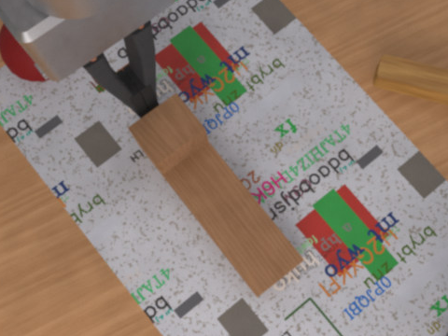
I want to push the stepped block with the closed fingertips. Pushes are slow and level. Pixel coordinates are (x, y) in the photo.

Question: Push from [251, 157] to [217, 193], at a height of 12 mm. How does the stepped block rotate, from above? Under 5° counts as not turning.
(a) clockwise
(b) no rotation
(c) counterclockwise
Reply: a
